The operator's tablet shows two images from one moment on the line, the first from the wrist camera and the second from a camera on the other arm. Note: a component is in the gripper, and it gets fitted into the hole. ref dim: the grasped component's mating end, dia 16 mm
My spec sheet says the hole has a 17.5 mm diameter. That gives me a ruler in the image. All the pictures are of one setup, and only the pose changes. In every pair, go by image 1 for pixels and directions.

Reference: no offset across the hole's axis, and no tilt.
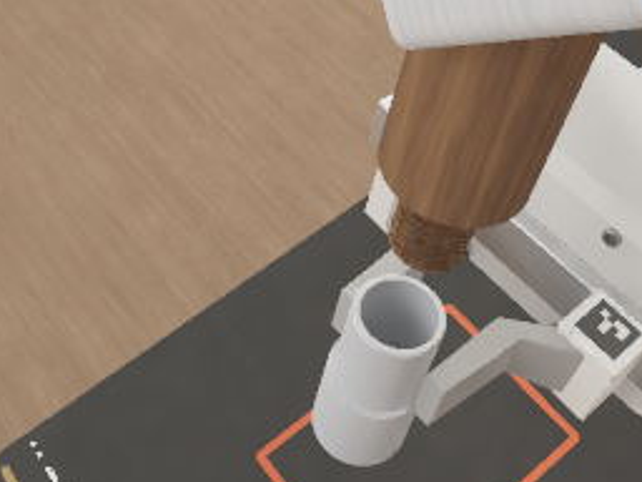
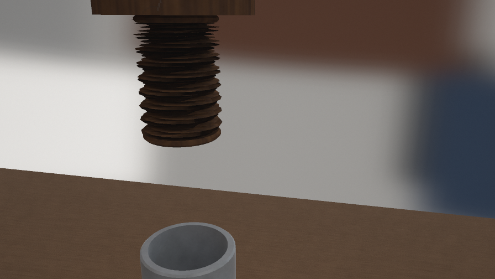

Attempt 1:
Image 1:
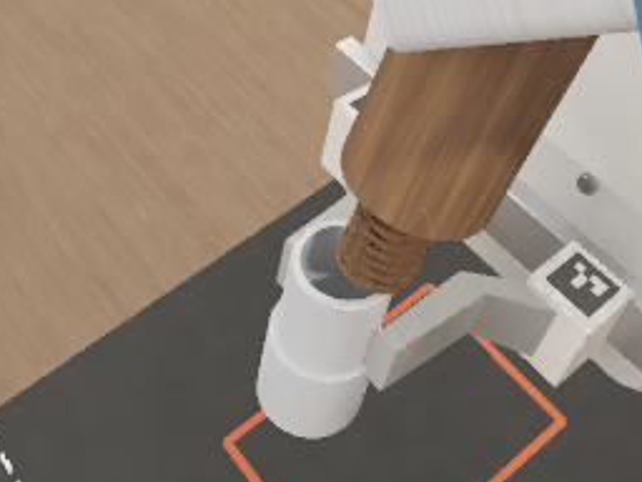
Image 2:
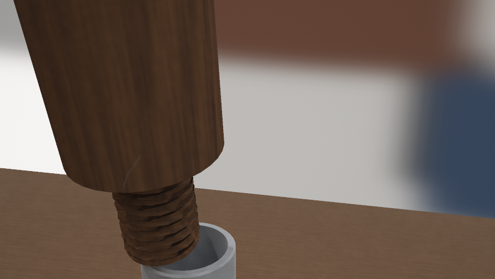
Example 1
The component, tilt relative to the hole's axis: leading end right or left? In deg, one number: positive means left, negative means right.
7
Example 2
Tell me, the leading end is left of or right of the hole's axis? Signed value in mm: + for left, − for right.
-5.3

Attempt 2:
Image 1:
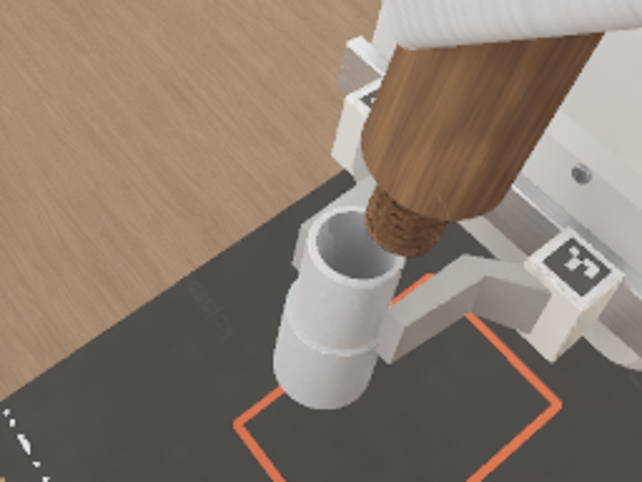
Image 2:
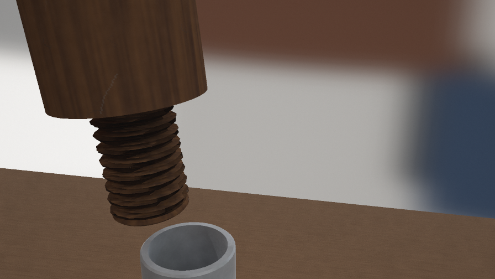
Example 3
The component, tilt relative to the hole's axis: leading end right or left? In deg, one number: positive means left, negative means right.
5
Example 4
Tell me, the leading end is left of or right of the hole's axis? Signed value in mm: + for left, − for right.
-7.2

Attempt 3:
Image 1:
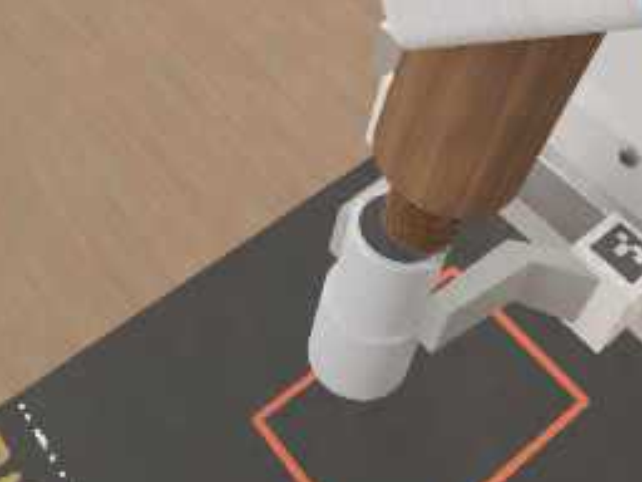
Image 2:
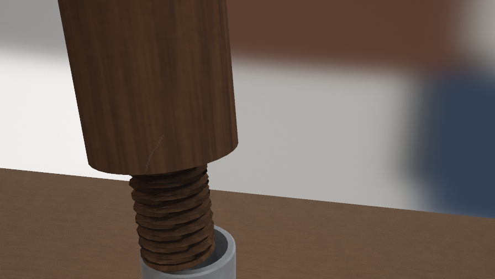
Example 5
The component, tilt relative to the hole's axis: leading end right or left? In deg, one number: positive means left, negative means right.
3
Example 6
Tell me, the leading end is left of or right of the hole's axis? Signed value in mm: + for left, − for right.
-2.8
